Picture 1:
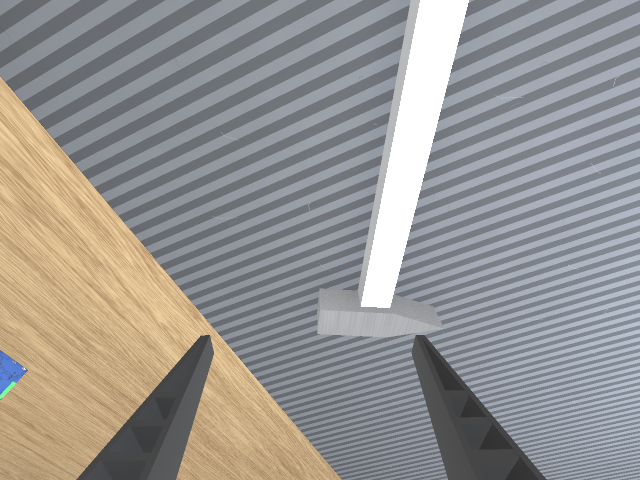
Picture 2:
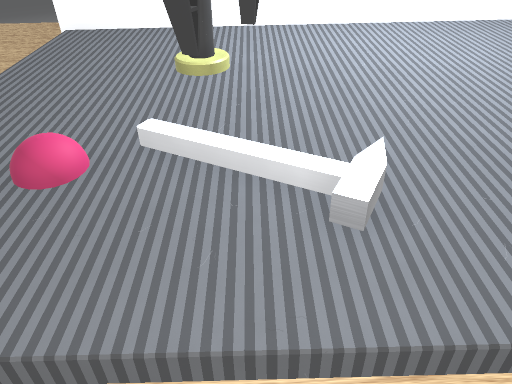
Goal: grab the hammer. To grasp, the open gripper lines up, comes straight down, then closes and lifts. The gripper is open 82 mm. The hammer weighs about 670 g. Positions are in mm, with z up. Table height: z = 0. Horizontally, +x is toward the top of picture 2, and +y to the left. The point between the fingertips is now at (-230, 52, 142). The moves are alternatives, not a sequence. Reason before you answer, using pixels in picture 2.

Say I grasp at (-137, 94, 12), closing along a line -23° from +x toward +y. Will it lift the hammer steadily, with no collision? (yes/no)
Open fingertips: (175, 160) and (214, 126)
Their height above the table: 12 mm
Way in: clear.
The fingers overlap it by 10 mm from their tips.
Width at the pads: 26 mm
Once gripped, the pads press on it about 5° from head-on.
Weight: about 670 g
Center of mass: (345, 179), 165 mm horizontally from the middle of where it's gripped
That's more twist than the pads can resist.
Answer: no

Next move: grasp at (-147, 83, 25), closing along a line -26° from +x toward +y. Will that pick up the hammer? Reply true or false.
Open fingertips: (182, 153) and (225, 119)
Their height above the table: 25 mm
Way in: clear.
Between the pads: nothing. They close 3 mm short of it.
Answer: false
